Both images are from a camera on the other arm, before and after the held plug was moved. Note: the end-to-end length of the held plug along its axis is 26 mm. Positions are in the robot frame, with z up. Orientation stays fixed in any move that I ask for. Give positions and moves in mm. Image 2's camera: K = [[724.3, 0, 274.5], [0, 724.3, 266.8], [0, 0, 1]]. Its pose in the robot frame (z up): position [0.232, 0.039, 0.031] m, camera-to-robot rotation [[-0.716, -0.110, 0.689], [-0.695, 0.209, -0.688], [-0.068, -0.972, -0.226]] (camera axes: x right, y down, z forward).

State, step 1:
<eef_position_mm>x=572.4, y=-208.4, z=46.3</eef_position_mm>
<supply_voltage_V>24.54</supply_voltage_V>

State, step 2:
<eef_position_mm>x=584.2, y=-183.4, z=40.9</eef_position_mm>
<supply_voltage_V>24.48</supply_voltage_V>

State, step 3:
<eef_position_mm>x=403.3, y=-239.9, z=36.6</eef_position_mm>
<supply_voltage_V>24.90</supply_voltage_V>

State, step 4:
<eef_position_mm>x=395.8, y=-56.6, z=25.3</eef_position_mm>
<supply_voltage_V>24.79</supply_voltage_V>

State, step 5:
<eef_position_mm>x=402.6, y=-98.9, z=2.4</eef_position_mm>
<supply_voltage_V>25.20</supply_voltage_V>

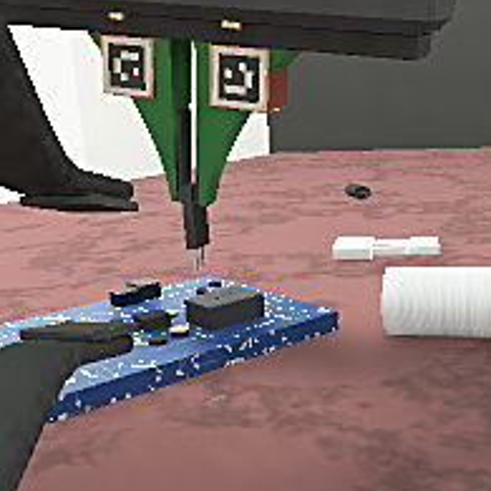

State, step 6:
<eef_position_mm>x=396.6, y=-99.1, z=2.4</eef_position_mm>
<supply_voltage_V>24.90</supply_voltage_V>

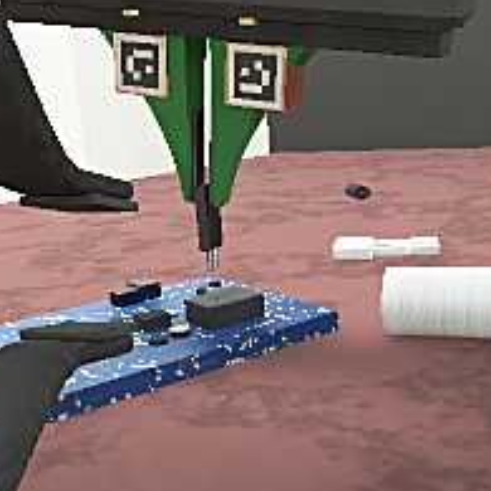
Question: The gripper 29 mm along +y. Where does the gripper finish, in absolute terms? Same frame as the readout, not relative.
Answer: x=396.6, y=-70.1, z=2.4
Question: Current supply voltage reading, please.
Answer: 24.90 V
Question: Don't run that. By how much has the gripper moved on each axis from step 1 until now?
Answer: x=-175.8, y=109.3, z=-43.9
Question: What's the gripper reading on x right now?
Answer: 396.6
